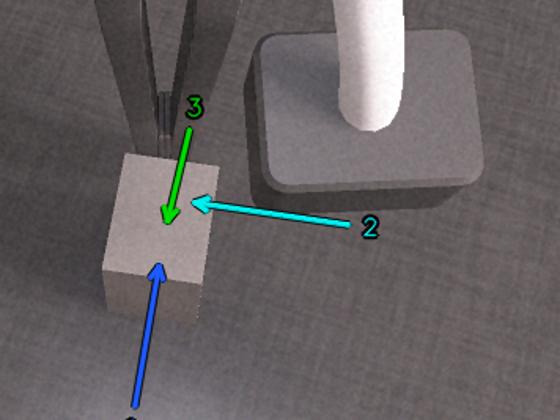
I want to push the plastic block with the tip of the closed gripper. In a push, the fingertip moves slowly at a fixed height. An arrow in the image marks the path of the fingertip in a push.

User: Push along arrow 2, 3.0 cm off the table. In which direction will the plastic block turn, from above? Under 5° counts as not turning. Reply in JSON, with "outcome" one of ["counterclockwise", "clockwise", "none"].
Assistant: {"outcome": "counterclockwise"}

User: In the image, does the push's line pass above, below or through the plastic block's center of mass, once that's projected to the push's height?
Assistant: Above it

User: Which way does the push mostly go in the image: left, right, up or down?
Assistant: left

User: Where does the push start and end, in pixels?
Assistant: From [348, 224] to [195, 202]
